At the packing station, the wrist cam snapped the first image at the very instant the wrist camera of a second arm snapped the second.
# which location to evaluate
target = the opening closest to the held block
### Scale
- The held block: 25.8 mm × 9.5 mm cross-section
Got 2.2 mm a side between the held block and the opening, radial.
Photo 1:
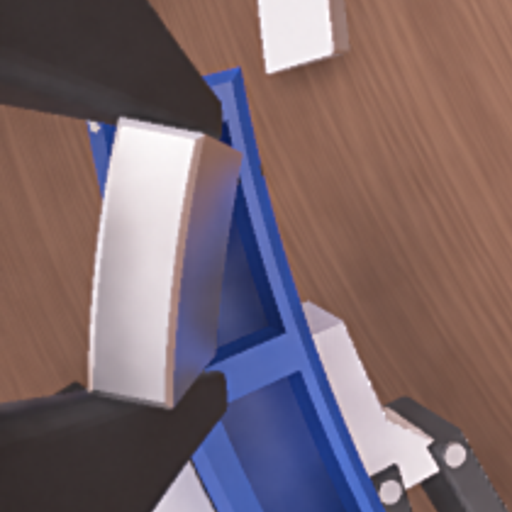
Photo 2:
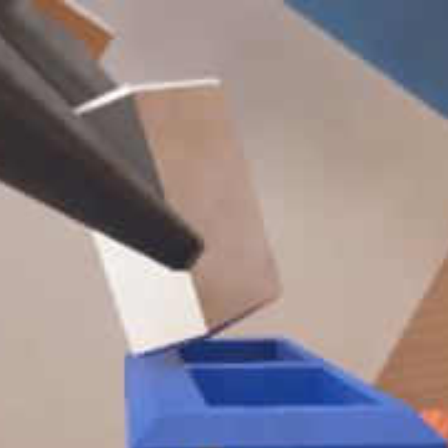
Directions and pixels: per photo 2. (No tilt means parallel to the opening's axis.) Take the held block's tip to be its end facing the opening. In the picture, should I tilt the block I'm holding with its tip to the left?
Yes
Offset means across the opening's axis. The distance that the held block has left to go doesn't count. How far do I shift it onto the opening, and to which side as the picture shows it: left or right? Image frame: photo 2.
2 mm to the right
